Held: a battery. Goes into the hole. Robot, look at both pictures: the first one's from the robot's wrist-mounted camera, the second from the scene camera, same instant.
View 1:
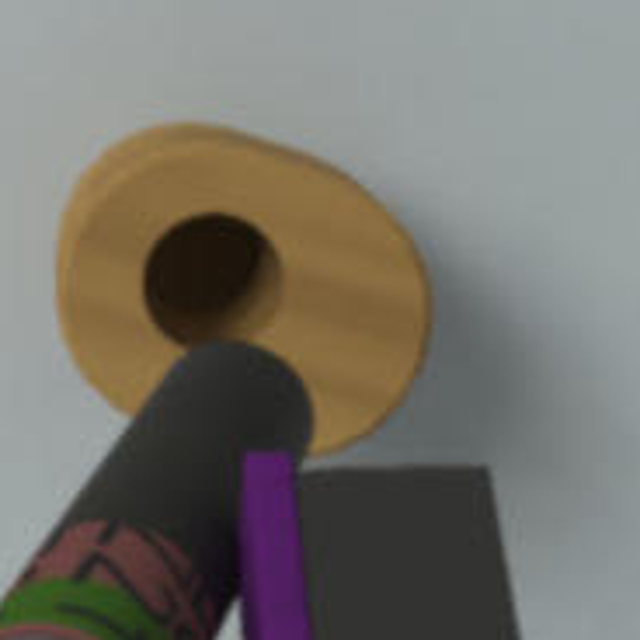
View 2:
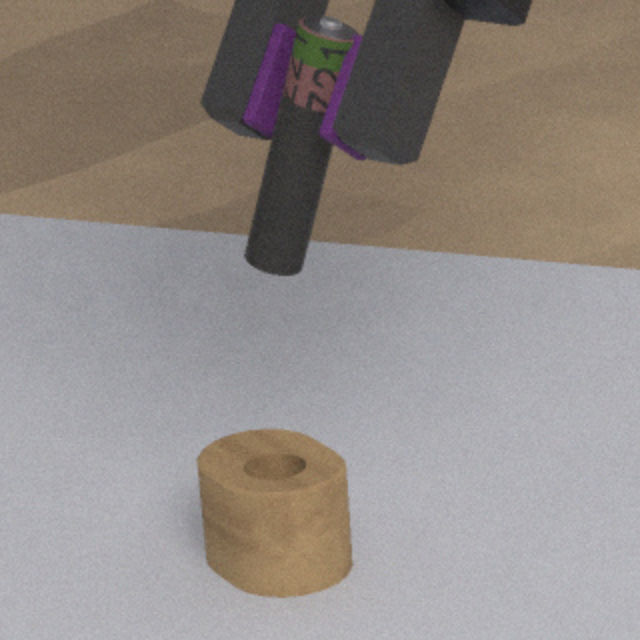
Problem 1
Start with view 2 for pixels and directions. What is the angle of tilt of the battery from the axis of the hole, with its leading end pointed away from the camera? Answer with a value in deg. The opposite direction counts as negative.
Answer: 6
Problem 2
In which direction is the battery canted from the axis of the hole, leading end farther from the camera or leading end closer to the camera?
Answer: Farther
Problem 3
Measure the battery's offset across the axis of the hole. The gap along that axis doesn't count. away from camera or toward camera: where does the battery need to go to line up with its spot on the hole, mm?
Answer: toward camera, 0.9 mm
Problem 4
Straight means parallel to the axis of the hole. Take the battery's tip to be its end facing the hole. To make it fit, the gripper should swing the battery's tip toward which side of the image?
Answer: Right
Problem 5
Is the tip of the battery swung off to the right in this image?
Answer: No.
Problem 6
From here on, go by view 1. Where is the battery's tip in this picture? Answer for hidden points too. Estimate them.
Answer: (235, 416)
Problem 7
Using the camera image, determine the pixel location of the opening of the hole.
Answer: (213, 284)
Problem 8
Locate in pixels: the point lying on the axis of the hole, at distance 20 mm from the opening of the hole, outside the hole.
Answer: (231, 328)
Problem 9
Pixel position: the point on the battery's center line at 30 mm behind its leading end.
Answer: (121, 606)
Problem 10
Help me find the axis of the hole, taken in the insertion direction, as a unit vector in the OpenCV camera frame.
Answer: [-0.05, -0.27, 0.96]
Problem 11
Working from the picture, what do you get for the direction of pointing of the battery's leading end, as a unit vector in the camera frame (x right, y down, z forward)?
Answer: [0.22, -0.38, 0.90]
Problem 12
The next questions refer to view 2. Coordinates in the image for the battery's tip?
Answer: (273, 263)
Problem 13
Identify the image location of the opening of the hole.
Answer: (274, 466)
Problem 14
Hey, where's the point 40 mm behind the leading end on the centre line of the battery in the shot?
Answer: (324, 49)
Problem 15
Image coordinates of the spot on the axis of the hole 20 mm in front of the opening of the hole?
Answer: (266, 365)
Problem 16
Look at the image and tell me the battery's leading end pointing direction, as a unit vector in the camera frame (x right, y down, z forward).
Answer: [-0.26, 0.83, 0.49]
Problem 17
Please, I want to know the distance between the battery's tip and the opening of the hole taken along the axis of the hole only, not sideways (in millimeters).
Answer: 38.7 mm
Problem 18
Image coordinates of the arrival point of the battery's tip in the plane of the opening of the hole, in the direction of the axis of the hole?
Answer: (288, 463)
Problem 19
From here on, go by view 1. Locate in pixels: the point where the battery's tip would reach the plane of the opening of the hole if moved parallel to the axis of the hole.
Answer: (198, 312)
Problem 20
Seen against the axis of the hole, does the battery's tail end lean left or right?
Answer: Left
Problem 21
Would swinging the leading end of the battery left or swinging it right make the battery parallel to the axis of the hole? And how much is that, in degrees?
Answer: Left, 16°
